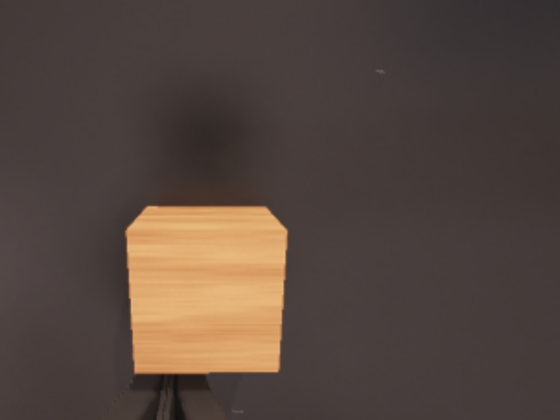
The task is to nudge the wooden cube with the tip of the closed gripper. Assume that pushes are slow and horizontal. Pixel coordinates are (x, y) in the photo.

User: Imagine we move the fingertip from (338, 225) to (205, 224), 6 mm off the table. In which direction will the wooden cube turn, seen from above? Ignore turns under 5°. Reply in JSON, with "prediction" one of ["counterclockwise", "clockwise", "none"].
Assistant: {"prediction": "counterclockwise"}

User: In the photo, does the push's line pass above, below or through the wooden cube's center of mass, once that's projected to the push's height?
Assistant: Above it

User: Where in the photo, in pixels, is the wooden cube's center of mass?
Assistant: (206, 281)
